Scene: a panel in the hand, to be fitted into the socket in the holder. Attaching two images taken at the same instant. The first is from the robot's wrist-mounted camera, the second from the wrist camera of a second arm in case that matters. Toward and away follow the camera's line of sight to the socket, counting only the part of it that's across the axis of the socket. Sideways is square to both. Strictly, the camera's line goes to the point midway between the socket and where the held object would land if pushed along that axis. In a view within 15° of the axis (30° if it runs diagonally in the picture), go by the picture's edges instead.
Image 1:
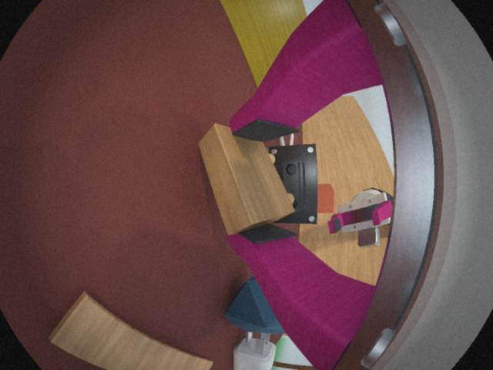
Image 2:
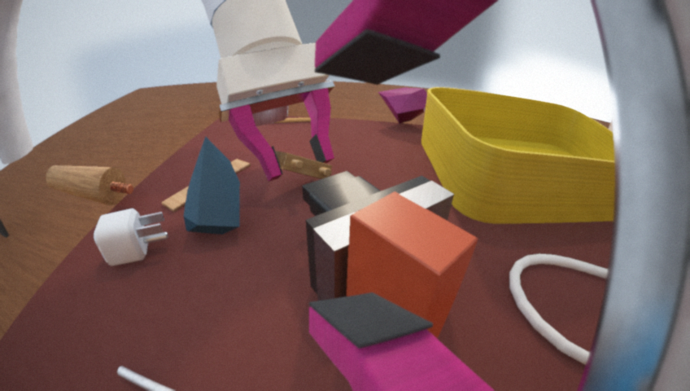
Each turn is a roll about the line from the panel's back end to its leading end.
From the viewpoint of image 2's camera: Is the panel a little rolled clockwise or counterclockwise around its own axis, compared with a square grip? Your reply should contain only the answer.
clockwise

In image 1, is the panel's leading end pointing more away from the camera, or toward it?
away
